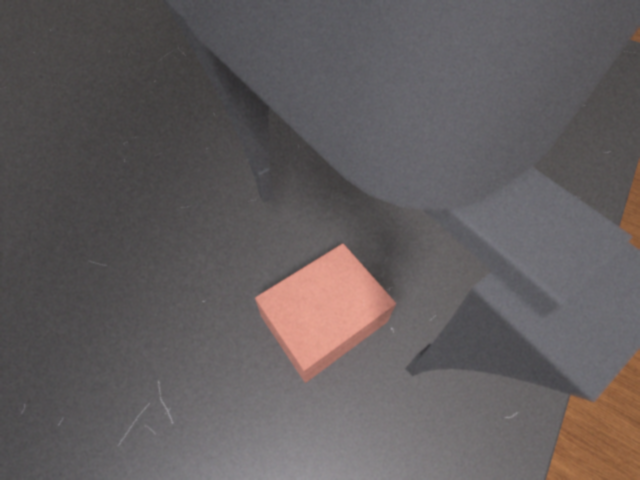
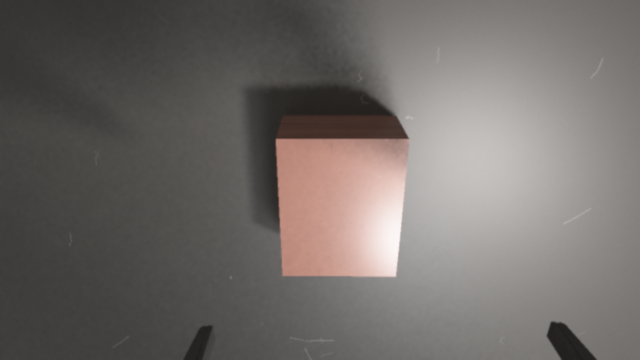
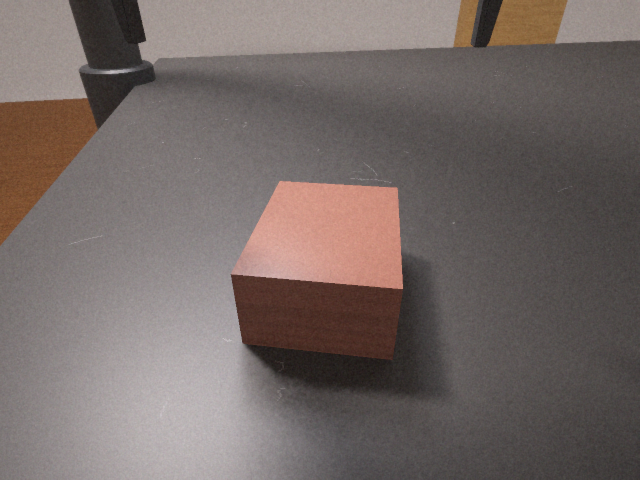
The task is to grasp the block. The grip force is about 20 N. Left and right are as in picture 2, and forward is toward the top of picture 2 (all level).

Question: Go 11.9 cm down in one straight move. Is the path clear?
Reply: No
